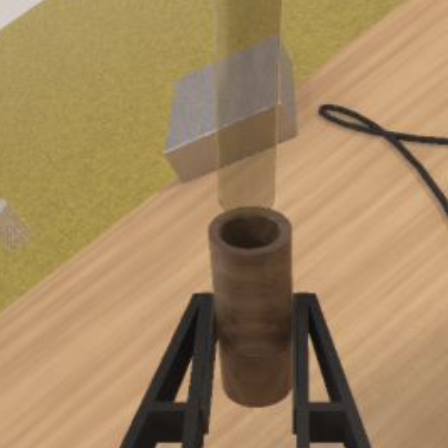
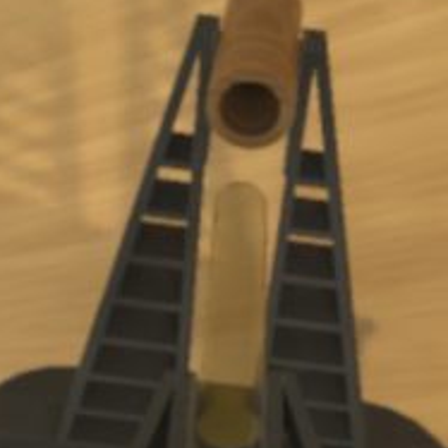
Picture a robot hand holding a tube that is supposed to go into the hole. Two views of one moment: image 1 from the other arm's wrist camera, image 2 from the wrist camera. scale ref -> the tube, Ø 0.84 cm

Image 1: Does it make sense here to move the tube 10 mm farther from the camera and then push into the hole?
Not yet. Tilt the tube's back end 3° left and 3° farther from the camera, pivoting on its tip. Then make that move, and slide it straight in.
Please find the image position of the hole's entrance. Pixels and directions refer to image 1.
(249, 229)
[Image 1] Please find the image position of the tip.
(246, 203)
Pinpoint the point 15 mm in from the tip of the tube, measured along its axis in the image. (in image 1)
(246, 113)
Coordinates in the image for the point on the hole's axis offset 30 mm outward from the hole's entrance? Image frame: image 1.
(241, 57)
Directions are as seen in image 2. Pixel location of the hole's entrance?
(250, 110)
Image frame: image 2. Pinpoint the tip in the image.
(241, 201)
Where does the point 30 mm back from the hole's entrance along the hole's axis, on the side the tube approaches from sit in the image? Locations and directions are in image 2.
(234, 217)
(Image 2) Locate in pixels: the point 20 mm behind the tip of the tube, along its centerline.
(236, 282)
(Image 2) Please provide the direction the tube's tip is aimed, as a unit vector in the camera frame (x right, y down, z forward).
[0.01, -0.72, 0.70]
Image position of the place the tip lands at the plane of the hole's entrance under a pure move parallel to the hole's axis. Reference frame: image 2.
(246, 162)
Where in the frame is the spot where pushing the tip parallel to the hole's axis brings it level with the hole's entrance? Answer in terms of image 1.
(249, 264)
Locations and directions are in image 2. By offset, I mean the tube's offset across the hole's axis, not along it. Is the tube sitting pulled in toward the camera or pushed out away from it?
Pushed out away from the camera, 10 mm.
